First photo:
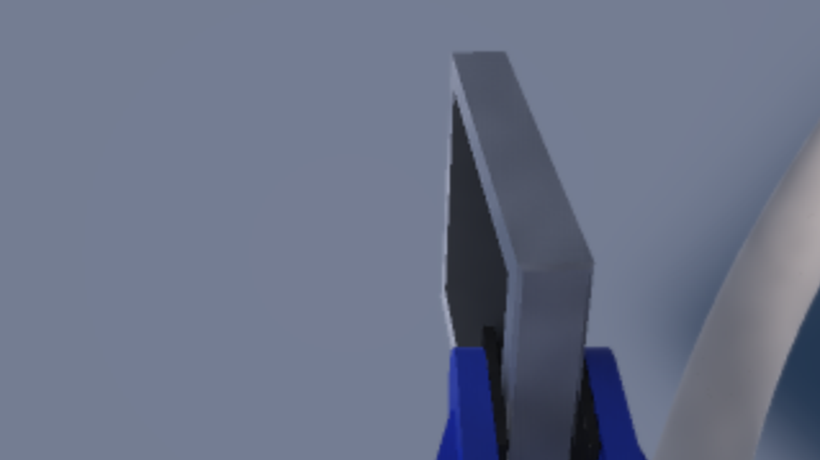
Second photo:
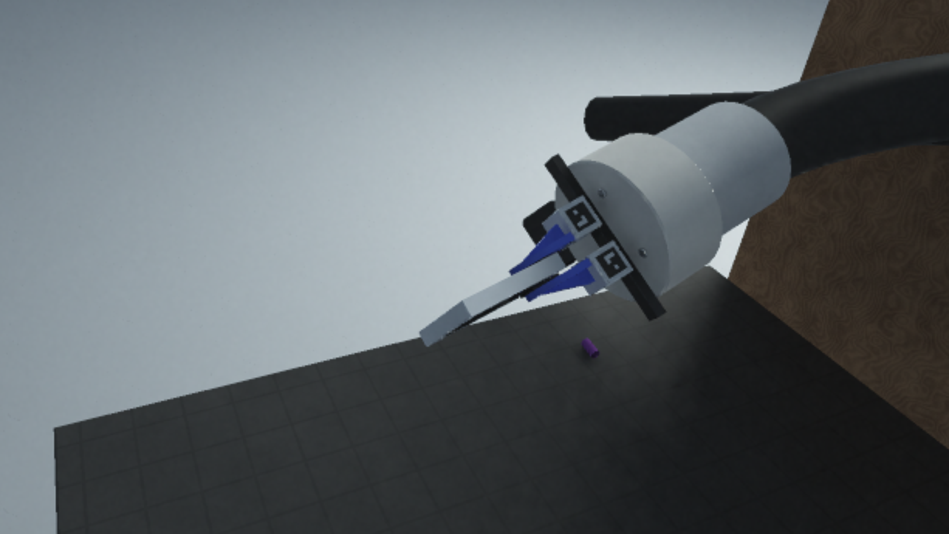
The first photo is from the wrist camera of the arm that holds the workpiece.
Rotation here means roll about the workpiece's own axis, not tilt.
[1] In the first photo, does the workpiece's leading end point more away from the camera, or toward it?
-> away

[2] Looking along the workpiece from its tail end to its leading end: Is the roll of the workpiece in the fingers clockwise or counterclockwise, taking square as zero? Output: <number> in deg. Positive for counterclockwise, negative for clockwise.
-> 0
